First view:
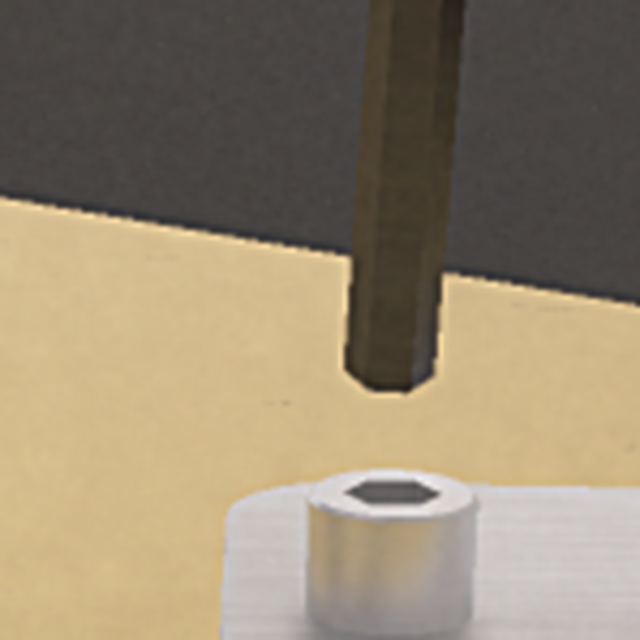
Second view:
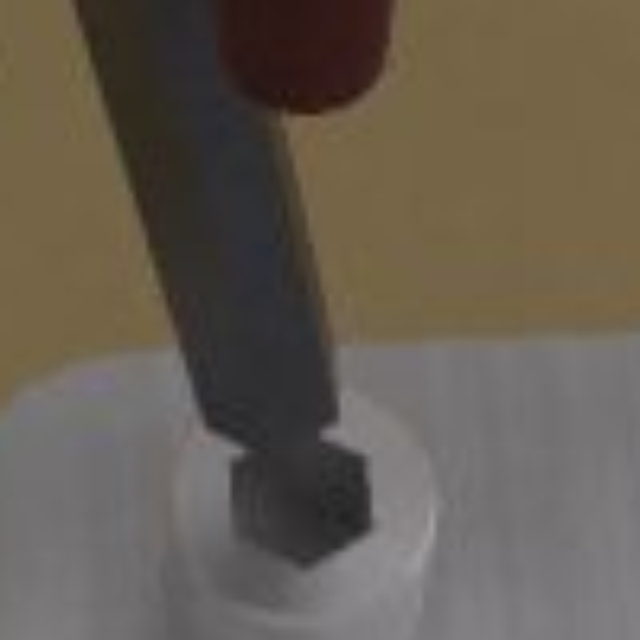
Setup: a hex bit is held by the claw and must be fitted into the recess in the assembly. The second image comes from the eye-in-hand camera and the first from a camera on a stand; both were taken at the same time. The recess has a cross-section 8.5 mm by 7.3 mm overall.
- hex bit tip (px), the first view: (388, 378)
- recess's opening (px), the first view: (393, 493)
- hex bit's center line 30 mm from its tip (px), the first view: (414, 43)
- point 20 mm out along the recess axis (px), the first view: (401, 264)
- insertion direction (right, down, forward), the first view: [-0.04, 0.98, 0.21]
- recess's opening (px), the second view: (300, 496)
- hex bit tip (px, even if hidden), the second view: (272, 393)
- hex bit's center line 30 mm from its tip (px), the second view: (196, 111)
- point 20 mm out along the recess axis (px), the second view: (319, 318)
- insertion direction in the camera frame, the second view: [0.02, 0.55, 0.83]
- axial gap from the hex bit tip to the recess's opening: 11 mm
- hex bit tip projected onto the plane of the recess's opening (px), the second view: (264, 484)
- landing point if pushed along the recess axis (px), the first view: (384, 499)
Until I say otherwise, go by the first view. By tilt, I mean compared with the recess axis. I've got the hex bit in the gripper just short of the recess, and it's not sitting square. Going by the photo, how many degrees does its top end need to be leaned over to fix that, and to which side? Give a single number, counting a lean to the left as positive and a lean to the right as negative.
2°
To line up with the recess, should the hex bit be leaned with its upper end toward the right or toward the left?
Its upper end should be leaned toward the left.
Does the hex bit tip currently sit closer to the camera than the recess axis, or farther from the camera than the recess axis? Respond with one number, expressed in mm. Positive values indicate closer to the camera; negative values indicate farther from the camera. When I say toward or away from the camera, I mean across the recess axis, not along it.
2
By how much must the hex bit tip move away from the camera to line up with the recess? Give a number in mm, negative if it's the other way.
2
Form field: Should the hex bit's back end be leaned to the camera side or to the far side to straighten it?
The back end should be leaned 9° to the far side.
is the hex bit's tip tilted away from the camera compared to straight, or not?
yes
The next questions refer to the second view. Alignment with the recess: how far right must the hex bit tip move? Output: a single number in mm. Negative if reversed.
2
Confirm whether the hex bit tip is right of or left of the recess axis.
left
